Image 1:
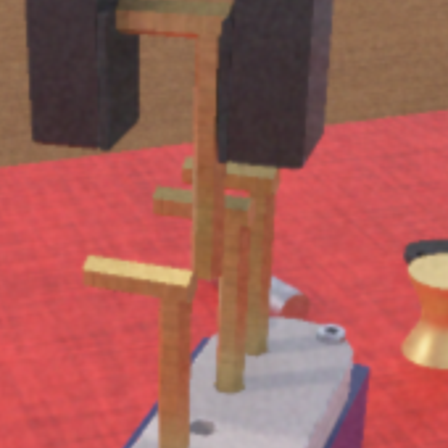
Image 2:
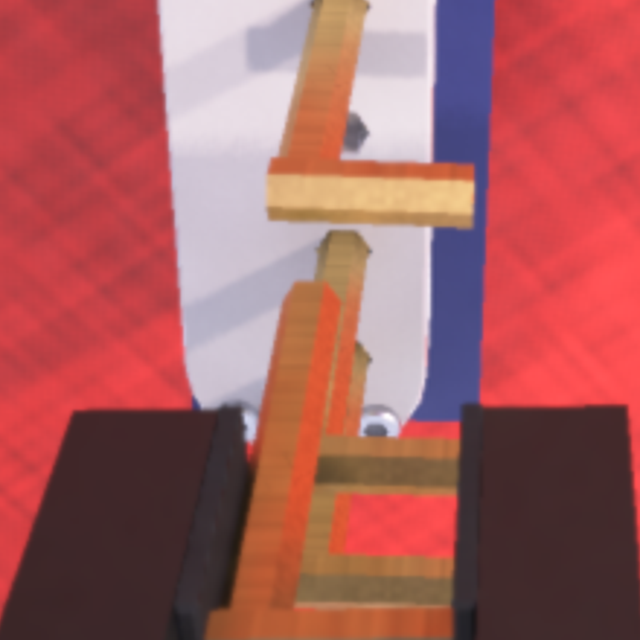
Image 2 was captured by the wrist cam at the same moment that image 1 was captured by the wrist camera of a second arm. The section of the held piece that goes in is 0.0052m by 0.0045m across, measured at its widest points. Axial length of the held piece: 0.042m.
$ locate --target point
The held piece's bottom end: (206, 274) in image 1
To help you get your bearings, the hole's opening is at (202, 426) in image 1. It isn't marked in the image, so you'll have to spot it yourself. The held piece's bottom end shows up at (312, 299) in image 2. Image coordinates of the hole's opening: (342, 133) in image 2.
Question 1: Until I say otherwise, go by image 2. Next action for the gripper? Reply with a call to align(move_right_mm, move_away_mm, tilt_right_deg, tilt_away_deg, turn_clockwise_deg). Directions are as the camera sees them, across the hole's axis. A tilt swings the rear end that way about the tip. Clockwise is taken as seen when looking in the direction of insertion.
align(0.0, 0.0, 0, 0, 3)
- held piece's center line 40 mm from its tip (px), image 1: (213, 18)
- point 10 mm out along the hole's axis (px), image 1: (204, 375)
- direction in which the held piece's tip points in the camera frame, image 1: [0.04, 0.85, 0.53]
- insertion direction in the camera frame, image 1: [0.04, 0.85, 0.53]
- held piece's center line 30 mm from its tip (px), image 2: (268, 545)
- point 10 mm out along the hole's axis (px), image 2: (332, 186)
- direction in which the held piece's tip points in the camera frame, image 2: [-0.02, -0.51, 0.86]
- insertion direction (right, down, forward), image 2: [-0.02, -0.51, 0.86]
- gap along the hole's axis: 29 mm
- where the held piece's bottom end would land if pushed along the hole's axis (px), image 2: (342, 133)
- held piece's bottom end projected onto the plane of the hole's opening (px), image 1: (202, 426)
